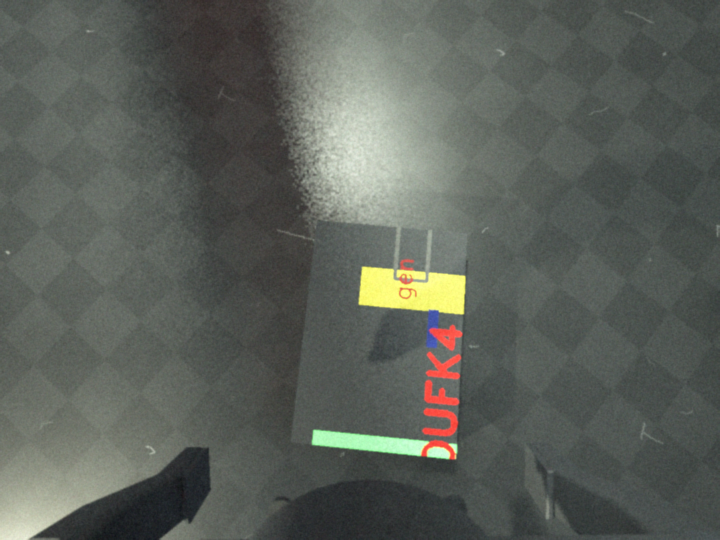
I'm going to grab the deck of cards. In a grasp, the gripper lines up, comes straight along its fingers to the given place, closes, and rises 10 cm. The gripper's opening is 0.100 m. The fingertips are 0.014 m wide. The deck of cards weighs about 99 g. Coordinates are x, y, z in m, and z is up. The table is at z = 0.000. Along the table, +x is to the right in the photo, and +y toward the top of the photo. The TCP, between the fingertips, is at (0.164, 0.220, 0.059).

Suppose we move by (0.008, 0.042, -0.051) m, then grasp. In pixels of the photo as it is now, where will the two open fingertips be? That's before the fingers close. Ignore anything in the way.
(273, 339) and (493, 335)

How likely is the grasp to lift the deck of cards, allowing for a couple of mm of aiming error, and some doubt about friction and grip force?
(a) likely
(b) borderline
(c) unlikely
a
